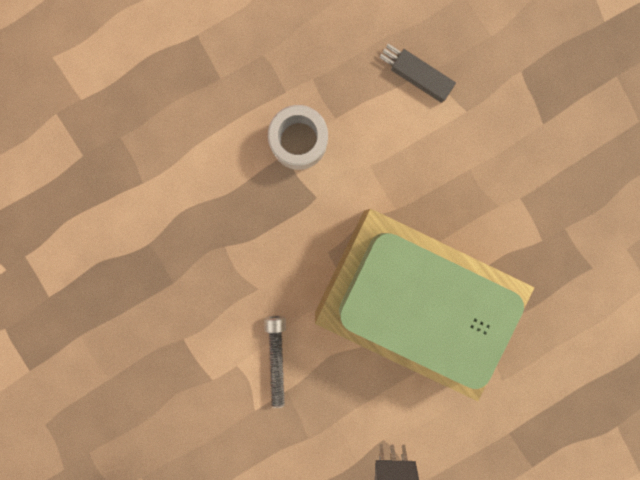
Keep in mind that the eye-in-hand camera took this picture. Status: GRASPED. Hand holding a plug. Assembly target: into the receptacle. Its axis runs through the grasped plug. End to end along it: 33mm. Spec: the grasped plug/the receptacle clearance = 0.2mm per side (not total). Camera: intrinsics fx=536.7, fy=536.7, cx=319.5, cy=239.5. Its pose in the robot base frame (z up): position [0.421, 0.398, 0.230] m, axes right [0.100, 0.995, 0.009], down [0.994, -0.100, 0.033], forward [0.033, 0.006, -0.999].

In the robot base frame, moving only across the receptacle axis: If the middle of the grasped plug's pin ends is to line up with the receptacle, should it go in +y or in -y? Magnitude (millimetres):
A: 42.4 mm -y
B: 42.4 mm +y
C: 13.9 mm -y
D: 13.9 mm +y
B

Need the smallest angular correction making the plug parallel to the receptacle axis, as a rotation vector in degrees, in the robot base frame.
[-4, -16, 0]

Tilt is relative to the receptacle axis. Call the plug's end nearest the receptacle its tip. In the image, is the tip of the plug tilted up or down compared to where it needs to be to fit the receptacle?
up

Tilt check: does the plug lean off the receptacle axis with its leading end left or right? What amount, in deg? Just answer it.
2.5 degrees right

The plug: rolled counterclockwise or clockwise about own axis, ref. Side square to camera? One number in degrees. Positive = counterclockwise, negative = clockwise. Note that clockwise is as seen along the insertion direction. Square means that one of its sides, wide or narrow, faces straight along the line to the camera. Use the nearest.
-8.9

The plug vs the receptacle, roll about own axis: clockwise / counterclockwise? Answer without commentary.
counterclockwise

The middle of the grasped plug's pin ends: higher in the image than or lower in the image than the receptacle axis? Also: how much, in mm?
15.0 mm lower

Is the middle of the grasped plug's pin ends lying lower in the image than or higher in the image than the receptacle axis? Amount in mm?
15.0 mm lower

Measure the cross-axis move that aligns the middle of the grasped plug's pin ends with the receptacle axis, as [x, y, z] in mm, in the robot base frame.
[-10.8, 42.4, 0.0]
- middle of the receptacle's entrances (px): [480, 326]
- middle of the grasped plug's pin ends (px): [391, 450]
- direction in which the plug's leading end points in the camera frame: [0.03, -0.31, 0.95]
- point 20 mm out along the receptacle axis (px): [499, 339]
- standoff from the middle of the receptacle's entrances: 68.1 mm
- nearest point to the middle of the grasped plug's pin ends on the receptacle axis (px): [572, 384]
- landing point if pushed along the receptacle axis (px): [364, 368]
